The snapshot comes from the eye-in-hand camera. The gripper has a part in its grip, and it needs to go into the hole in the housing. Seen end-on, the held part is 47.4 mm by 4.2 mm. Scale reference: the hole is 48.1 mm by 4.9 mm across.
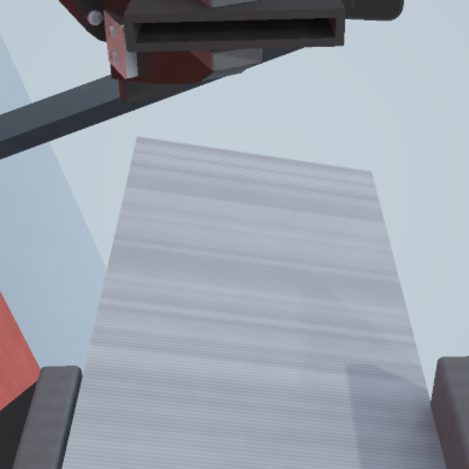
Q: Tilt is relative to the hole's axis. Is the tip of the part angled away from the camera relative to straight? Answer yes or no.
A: no

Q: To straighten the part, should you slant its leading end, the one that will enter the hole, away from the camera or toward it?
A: away

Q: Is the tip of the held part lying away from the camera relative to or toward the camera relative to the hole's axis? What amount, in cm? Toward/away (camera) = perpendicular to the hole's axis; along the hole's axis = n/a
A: Away, 1.45 cm

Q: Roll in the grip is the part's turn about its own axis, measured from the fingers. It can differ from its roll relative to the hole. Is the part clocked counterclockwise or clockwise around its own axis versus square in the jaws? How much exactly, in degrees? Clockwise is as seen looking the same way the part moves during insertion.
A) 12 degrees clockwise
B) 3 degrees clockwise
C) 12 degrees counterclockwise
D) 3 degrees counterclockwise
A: A

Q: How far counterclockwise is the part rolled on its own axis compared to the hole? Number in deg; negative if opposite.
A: -12

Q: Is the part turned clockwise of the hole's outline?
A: Yes.
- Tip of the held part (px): (254, 162)
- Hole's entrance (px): (235, 30)
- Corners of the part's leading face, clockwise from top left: (137, 135), (371, 170), (366, 187), (135, 153)
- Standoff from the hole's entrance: 4.10 cm
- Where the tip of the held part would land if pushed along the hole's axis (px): (251, 87)
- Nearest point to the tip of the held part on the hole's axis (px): (234, 94)
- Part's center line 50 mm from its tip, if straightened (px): (261, 319)
